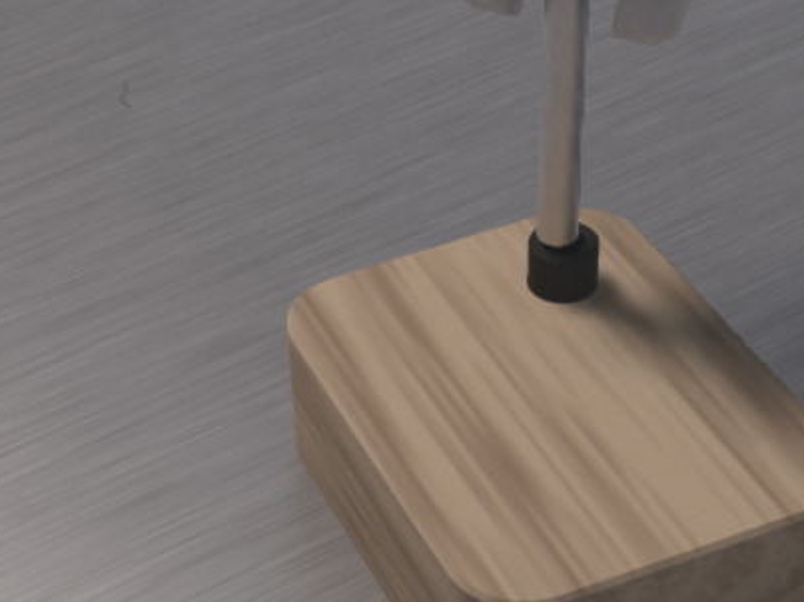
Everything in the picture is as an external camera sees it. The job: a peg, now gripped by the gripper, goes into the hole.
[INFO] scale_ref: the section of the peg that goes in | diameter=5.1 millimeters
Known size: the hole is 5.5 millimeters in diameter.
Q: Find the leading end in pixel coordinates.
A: [557, 233]
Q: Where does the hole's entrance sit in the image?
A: [564, 239]
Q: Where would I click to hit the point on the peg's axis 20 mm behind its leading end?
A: [563, 96]
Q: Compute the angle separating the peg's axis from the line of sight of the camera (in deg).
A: 53
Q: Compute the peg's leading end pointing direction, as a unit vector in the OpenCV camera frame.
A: [0.08, 0.73, 0.68]
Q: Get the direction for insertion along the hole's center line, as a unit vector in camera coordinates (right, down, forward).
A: [0.08, 0.73, 0.68]
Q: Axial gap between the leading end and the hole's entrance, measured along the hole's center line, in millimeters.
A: 1.5 mm
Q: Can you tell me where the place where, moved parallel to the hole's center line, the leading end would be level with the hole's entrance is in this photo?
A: [557, 243]
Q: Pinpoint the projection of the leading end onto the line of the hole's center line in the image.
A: [564, 229]
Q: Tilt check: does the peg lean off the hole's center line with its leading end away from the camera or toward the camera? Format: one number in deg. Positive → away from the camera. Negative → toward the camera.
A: 0
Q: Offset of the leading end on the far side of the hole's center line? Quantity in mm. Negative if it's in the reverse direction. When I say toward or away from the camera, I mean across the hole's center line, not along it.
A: -0.9
